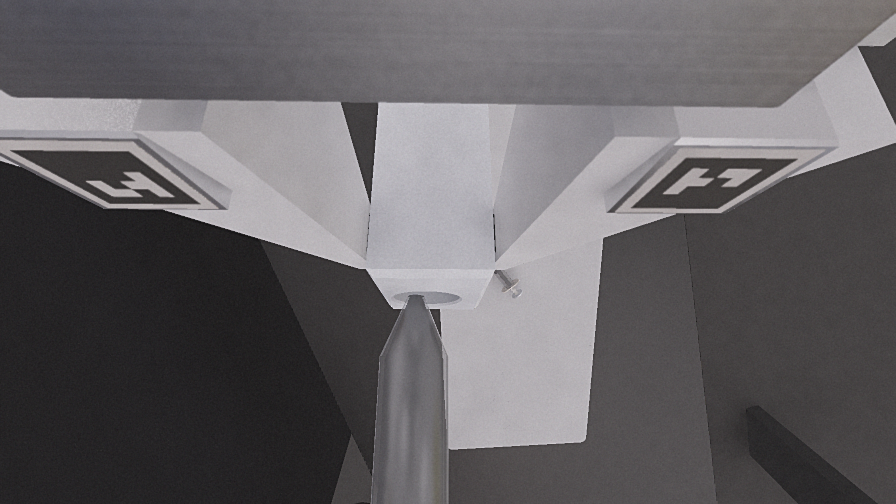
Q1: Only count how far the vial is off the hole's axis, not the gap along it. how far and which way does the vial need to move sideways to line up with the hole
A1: 4 mm right

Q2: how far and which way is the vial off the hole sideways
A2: 4 mm left

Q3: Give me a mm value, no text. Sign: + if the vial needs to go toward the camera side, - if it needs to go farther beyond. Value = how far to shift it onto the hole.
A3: -6
